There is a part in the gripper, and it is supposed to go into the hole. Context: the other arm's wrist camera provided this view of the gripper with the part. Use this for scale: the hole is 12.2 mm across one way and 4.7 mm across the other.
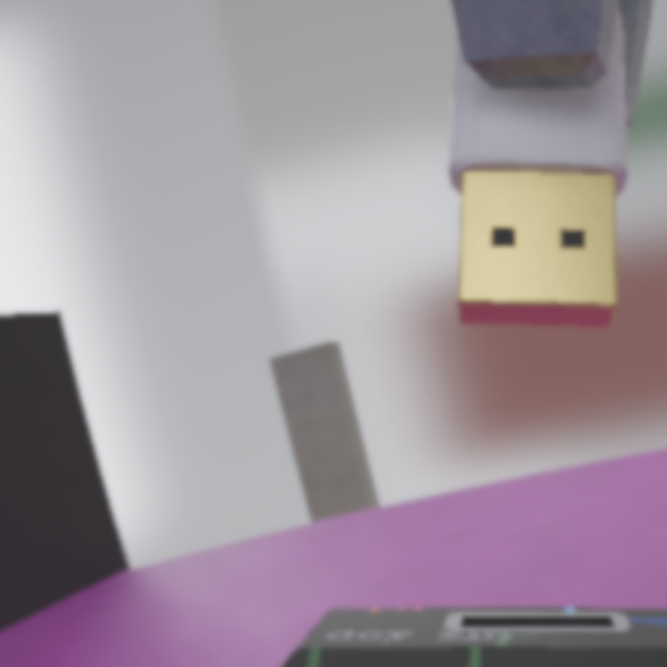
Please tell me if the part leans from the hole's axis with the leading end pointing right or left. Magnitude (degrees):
1° left
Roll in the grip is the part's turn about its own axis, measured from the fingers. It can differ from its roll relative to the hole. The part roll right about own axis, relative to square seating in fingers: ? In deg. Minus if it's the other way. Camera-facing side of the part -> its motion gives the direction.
14
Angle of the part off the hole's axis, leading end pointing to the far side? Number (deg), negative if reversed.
-19
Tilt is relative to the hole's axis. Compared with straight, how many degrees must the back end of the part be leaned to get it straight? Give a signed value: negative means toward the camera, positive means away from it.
-19°
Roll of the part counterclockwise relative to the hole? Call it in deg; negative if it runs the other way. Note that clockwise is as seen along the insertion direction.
1
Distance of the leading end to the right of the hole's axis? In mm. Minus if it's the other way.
-0.1
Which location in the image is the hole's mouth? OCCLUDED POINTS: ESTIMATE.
(537, 621)
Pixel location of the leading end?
(536, 315)
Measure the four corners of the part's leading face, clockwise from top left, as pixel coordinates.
(457, 302), (618, 306), (611, 329), (459, 325)
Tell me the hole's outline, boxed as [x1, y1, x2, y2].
[459, 615, 615, 628]
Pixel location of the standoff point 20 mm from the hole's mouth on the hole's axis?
(537, 370)
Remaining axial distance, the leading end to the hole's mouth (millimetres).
24.3 mm
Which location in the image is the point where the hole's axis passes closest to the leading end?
(537, 315)
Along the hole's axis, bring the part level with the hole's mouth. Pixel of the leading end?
(536, 621)
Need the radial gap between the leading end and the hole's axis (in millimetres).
0.1
